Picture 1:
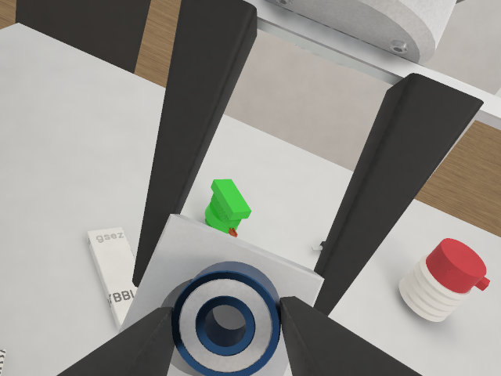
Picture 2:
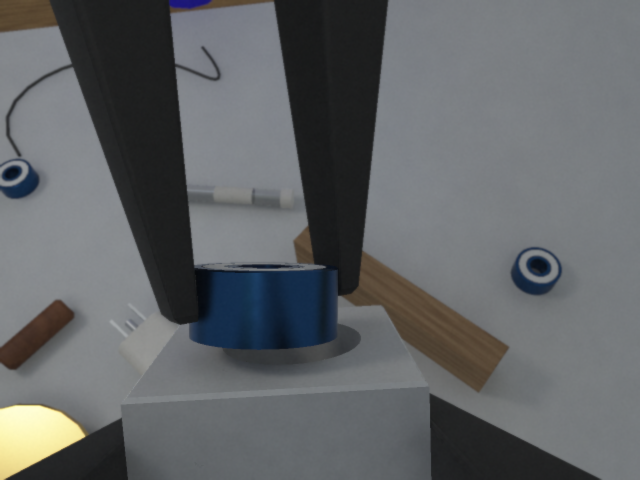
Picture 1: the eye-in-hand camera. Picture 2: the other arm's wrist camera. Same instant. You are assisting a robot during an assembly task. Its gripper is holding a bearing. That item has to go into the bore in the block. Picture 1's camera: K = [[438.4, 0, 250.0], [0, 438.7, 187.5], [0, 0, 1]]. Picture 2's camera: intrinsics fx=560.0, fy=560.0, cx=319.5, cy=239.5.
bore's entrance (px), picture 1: (205, 326)
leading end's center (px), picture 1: (231, 310)
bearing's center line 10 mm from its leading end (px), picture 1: (226, 323)
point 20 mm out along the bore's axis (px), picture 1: (198, 348)
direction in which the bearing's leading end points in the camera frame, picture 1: [0.08, -0.02, 1.00]
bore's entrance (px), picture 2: (291, 339)
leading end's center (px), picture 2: (264, 334)
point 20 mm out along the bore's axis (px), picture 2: (286, 235)
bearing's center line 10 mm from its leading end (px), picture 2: (264, 277)
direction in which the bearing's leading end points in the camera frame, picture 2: [-0.01, 1.00, 0.01]
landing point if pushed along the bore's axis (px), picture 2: (265, 353)
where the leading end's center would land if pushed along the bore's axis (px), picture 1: (231, 308)
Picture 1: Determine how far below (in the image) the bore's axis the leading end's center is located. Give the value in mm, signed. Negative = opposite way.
-4.8
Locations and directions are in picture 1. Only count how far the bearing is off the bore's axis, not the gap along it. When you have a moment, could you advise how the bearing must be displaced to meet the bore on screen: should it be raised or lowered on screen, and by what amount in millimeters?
Lowered, 4.8 mm
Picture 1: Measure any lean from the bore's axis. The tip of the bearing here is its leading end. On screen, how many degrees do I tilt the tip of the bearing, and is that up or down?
5°, down
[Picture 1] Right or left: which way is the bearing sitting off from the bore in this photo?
right
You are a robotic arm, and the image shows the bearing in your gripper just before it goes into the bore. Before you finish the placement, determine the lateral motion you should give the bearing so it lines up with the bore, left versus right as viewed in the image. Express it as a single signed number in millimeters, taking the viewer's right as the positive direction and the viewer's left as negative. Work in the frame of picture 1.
-7.0 mm
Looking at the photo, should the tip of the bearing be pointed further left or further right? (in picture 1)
It should be pointed further left.
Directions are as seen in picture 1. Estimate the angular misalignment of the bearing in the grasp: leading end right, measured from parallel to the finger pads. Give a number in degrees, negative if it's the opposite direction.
+6
